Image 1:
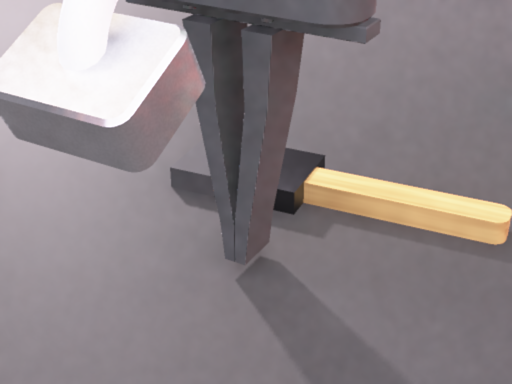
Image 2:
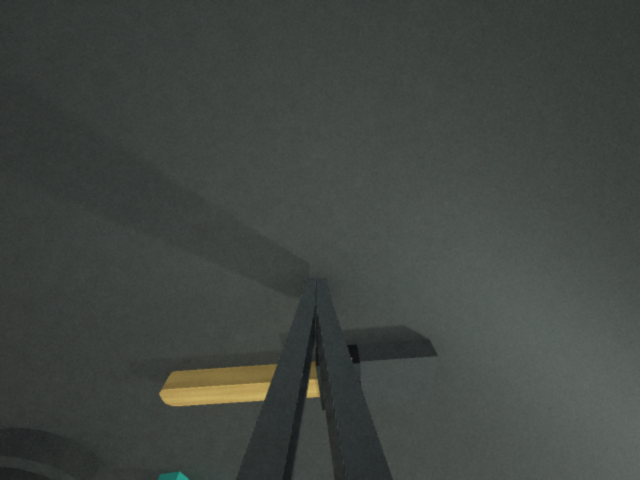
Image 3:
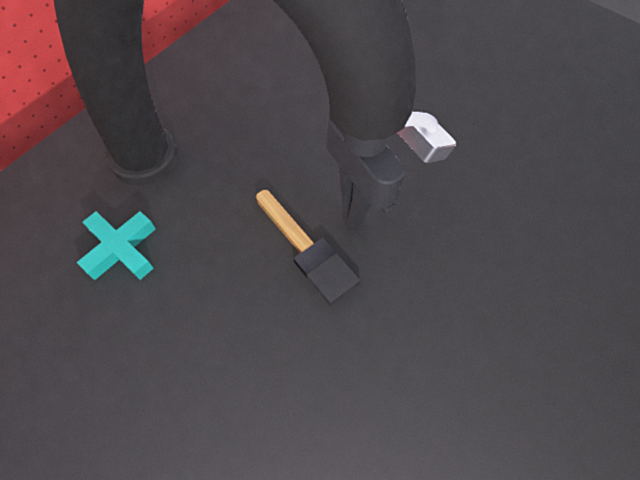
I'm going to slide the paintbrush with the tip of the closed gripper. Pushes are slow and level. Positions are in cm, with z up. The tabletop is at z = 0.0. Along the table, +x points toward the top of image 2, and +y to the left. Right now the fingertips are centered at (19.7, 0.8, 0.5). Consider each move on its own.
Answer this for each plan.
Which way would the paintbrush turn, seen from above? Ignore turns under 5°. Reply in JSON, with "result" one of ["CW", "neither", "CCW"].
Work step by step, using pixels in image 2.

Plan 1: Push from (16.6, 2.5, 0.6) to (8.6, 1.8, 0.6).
Center of mass: (321, 379)
Path: (287, 338) to (303, 416)
Looking along the push, its line passes 1.6 cm right of the center of mass.
Pushing on the right turns it counterclockwise.
Answer: {"result": "CCW"}

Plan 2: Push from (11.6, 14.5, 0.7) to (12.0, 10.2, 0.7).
Center of mass: (321, 379)
Path: (110, 394) to (174, 390)
The line of the push goes through the center of mass.
That leaves almost no lever to turn it.
Answer: {"result": "neither"}

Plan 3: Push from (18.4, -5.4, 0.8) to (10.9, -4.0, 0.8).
Center of mass: (321, 379)
Path: (431, 317) to (387, 400)
Looking along the push, its line passes 4.8 cm left of the center of mass.
Pushing on the left turns it clockwise.
Answer: {"result": "CW"}
